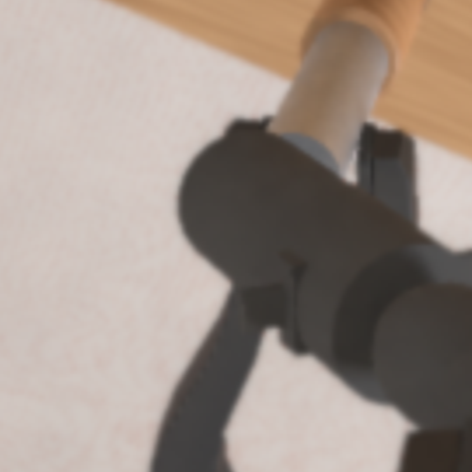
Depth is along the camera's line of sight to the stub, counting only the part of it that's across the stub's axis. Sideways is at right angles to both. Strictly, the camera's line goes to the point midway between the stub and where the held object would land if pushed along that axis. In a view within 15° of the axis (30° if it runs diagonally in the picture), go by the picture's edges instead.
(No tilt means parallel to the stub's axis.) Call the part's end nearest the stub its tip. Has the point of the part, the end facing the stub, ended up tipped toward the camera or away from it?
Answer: Away from it
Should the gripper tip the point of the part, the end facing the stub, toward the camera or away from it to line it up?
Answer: Toward the camera
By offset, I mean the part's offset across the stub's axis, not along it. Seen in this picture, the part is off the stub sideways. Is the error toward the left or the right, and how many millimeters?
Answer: Toward the left, 3.3 mm
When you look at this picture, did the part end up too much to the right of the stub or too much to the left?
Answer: left
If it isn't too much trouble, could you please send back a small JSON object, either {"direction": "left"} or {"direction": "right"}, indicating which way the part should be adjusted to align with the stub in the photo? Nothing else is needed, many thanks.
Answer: {"direction": "right"}
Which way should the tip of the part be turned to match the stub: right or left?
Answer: Right
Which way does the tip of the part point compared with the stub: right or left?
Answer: Left
